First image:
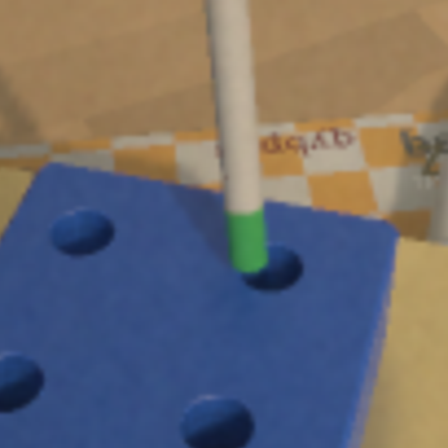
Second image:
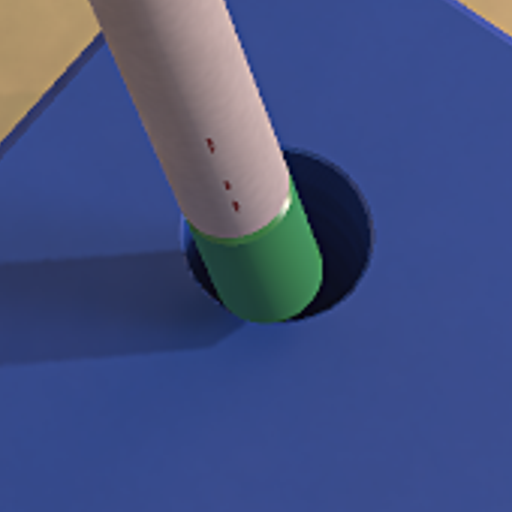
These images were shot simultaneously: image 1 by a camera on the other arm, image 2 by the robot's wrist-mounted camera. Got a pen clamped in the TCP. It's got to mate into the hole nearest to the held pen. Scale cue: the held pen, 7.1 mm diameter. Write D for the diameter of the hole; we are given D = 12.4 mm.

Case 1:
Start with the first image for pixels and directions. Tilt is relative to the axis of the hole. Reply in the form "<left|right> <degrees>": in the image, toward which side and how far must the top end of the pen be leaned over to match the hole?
right 4
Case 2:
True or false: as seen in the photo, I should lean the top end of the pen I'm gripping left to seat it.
False
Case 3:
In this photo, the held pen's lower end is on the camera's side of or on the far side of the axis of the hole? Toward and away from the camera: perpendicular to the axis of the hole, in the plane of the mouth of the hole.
camera's side
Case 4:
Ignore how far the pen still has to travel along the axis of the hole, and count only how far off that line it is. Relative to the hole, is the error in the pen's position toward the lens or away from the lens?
Toward the lens
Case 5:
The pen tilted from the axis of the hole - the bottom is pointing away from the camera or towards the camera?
towards
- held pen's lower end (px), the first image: [249, 265]
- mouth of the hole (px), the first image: [270, 266]
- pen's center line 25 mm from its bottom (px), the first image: [238, 147]
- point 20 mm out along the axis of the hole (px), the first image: [270, 189]
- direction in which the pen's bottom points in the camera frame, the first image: [0.05, 0.81, 0.59]
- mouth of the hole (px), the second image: [277, 233]
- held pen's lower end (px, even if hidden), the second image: [271, 280]
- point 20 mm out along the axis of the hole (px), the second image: [294, 95]
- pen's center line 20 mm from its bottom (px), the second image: [213, 137]
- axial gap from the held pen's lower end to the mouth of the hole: 1.8 mm
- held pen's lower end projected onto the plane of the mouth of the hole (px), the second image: [270, 291]
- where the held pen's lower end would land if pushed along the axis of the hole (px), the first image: [249, 271]
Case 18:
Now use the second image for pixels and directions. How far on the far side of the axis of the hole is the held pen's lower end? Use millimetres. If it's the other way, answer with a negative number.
-4.2
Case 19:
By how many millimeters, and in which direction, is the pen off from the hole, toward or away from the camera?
4.2 mm toward the camera
